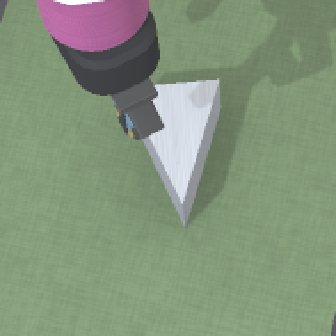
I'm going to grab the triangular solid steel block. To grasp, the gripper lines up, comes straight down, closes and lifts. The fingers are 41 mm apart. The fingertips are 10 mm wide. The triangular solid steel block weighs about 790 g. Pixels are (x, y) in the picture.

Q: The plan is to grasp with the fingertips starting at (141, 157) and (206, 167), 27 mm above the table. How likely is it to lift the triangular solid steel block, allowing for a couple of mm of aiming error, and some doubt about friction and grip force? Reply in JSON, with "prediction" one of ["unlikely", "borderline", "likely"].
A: {"prediction": "borderline"}
